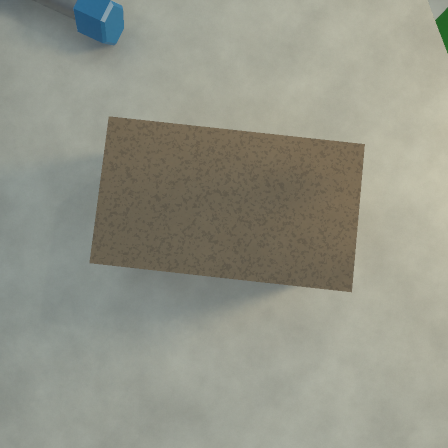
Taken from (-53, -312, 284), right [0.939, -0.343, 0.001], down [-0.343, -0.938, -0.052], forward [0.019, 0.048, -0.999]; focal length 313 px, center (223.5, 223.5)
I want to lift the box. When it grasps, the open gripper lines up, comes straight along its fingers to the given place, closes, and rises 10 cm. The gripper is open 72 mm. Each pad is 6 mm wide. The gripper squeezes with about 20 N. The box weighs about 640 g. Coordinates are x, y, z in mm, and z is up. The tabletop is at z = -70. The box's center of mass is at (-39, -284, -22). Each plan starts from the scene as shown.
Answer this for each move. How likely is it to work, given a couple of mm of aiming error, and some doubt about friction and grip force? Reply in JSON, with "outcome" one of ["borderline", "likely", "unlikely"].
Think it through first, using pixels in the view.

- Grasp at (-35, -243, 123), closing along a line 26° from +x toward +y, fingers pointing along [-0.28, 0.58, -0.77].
Open fingertips: (163, 152) and (259, 56)
Their height above the table: 193 mm
Way in: clear.
Between the pads: nothing. They close 128 mm short of it.
Answer: {"outcome": "unlikely"}

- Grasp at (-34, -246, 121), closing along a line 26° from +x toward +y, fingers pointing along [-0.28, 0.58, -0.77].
Open fingertips: (166, 157) and (262, 62)
Their height above the table: 191 mm
Way in: clear.
Between the pads: nothing. They close 123 mm short of it.
Answer: {"outcome": "unlikely"}
